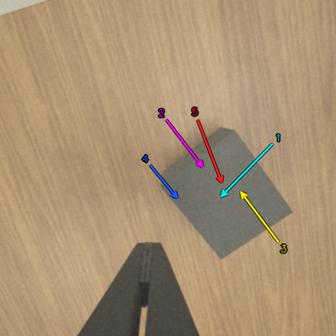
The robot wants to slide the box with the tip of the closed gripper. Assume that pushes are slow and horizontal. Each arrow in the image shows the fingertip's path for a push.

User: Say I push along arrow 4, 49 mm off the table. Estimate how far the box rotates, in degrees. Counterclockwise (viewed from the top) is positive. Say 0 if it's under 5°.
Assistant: 17
